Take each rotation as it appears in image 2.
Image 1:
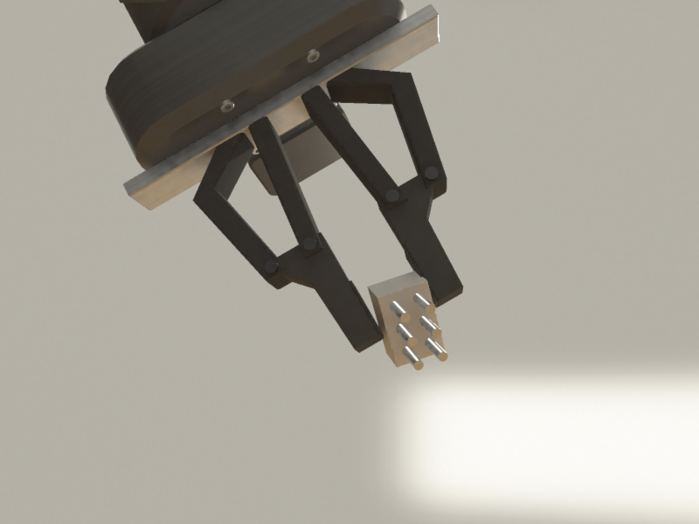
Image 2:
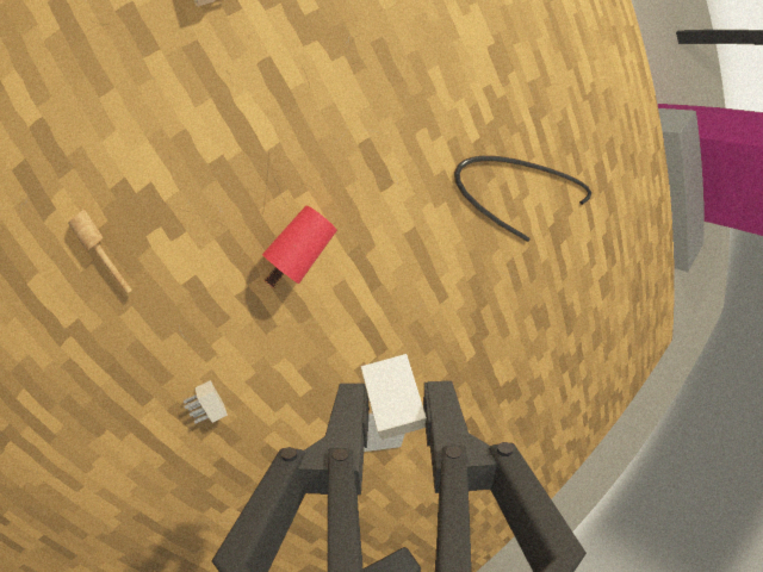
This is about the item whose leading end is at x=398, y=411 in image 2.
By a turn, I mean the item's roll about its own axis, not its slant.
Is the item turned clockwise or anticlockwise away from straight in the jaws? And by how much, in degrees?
14 degrees anticlockwise
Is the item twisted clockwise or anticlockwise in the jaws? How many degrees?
14 degrees anticlockwise
